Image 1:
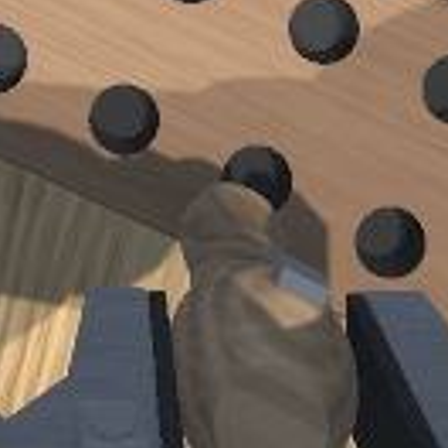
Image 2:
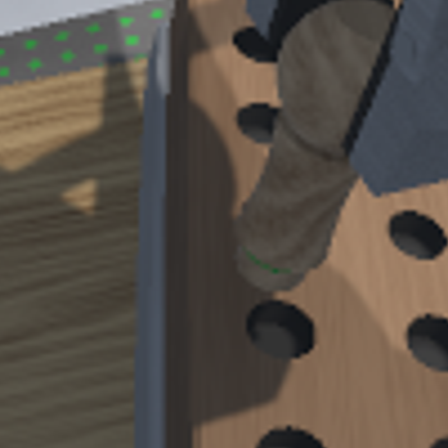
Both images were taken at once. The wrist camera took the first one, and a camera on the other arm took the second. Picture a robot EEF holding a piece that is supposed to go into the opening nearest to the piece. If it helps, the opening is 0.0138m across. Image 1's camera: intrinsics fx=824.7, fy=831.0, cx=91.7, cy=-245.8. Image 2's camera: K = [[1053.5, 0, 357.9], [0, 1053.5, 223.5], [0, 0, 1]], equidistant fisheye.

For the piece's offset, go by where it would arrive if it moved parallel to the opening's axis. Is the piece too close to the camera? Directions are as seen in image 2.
No.
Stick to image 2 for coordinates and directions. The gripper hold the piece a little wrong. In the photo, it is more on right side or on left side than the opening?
Left side
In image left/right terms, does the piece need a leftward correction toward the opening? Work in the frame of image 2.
No
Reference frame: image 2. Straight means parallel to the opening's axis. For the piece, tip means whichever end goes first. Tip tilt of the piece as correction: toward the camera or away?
As correction, the tip should be tilted 6° away from the camera.
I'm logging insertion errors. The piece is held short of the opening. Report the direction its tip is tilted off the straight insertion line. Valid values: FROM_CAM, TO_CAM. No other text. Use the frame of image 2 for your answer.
TO_CAM
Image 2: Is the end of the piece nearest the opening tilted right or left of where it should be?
left
